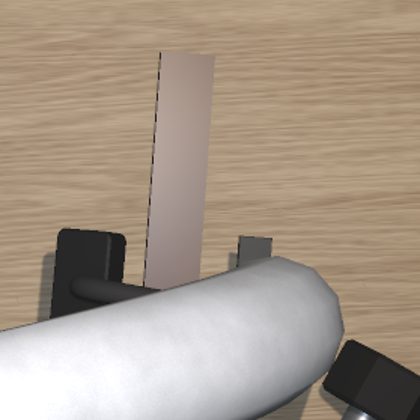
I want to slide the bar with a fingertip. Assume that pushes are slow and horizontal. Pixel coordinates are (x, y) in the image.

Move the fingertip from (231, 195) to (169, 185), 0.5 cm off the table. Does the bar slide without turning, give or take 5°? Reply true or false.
true

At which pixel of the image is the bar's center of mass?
(177, 186)
